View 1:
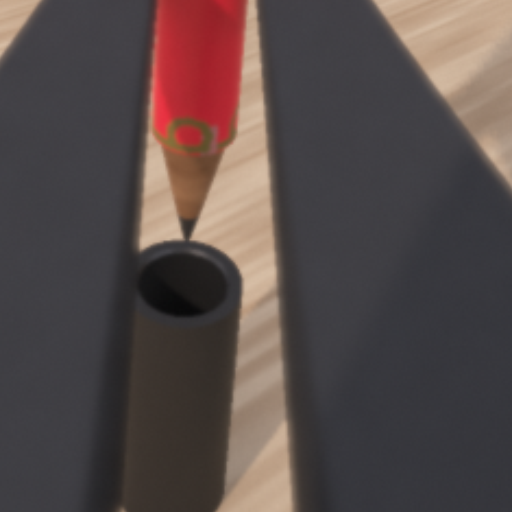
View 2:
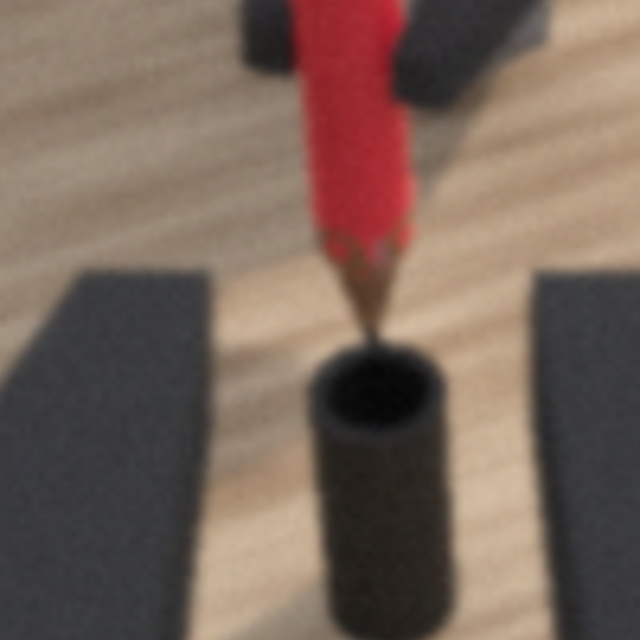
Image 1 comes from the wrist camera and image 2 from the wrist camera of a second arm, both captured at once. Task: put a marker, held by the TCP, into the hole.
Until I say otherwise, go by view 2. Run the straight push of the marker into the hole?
Yes. It's lined up and straight, so slide it straight in.
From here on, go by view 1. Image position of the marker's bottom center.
(187, 236)
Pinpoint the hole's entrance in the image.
(183, 281)
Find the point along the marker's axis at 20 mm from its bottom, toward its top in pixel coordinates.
(195, 115)
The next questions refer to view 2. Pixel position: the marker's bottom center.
(372, 344)
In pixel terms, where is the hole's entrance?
(376, 390)
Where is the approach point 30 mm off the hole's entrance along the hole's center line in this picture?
(363, 209)
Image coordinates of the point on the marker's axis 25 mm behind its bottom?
(360, 190)
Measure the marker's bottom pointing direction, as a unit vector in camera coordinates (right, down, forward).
[0.05, 0.73, 0.68]
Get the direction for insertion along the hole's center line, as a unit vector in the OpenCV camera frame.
[0.05, 0.74, 0.67]
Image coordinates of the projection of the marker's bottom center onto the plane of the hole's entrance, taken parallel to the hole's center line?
(375, 390)
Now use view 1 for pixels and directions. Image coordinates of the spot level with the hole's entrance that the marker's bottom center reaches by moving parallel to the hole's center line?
(184, 281)
